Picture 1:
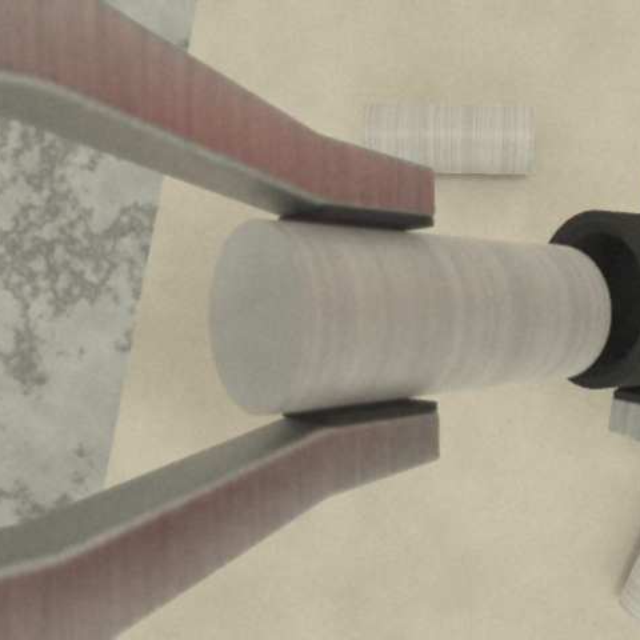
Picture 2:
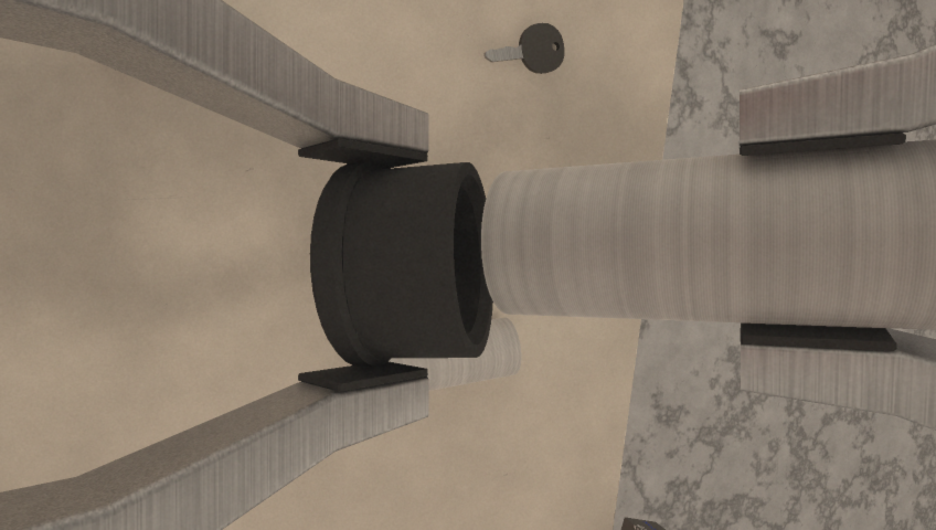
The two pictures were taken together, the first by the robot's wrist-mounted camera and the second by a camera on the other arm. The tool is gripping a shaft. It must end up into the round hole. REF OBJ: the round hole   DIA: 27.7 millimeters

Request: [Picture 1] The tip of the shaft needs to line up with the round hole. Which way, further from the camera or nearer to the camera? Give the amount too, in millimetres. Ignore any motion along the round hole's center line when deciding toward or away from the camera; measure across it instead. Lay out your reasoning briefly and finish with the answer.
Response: Picture 1: tip at (554, 312), round hole at (589, 300)
Picture 2: tip at (510, 243), round hole at (475, 259)
Let g be the gap along the axis, d the offset away from picture 1's camera, and s the offset downward in picture 1
s ≈ 2.4 mm
In picture 1 it looks 6.9 mm out along the axis: 0.74 g + 0.67 d - 0.01 s = 6.9
In picture 2 it looks 6.7 mm out along the axis: 0.98 g + 0.22 d - 0.04 s = 6.7
Solving: g = 6.1 mm, d = 3.6 mm
=> Nearer, 3.6 mm
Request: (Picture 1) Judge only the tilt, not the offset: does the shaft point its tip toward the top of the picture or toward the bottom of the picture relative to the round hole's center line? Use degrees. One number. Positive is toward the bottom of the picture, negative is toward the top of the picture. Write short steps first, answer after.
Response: Tip at (554, 312)
50 mm back along its center line: (349, 315)
If it were straight, that would be at (318, 316)
The difference has a component of 0.4 px toward the top of the picture
At about 6.29 px/mm, that's 0.4 / 6.29 = 0.1 mm
Its back end leans asin(0.1 / 50) = 0° that way
=> 0
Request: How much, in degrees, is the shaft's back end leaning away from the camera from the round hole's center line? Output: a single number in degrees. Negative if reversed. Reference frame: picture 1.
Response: -12
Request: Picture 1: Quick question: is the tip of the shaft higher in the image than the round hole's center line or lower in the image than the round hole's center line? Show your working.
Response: Tip at (554, 312), round hole at (589, 300)
Gap along the axis ≈ 6.3 mm
Pushed straight in, it lands at (578, 311)
Its miss has a component of 11.6 px toward the bottom of the picture
Scale that way ≈ 4.88 px/mm
Offset = 11.6 / 4.88 = 2.4 mm
=> Lower
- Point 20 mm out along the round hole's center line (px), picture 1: (509, 300)
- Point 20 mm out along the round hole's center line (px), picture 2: (583, 254)
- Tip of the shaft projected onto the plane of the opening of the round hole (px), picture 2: (477, 244)
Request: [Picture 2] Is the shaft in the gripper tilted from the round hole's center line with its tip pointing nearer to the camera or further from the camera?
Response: Further
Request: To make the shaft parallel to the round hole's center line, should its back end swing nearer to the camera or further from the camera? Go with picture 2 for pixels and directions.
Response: Further
